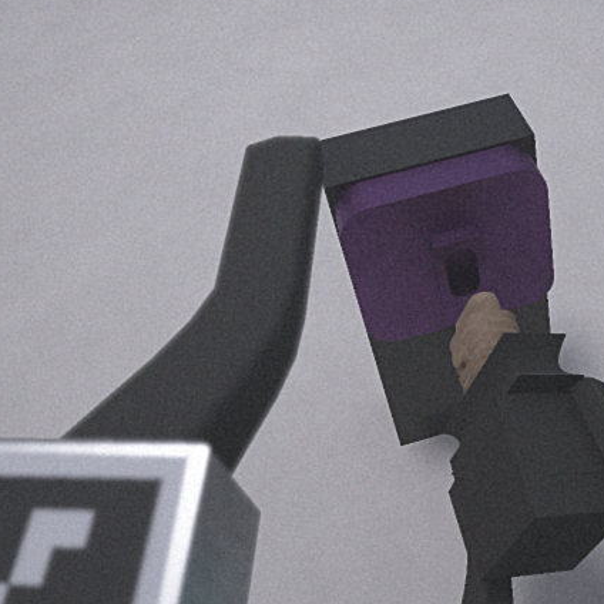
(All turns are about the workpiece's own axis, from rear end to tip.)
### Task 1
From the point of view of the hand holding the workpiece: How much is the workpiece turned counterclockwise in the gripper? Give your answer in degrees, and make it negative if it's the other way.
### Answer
25
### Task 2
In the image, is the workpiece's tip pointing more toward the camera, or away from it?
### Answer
away
